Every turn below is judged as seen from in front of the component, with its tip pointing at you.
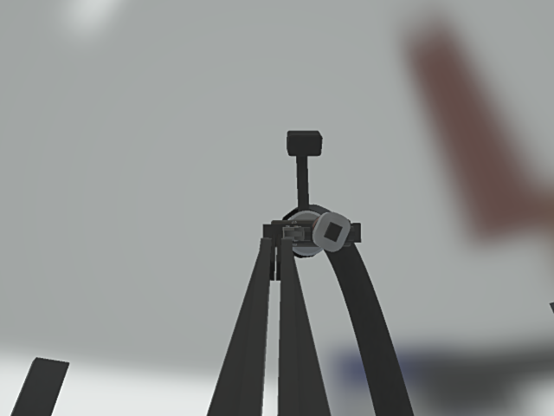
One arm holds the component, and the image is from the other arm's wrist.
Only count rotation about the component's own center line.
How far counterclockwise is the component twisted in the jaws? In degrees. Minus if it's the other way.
-25
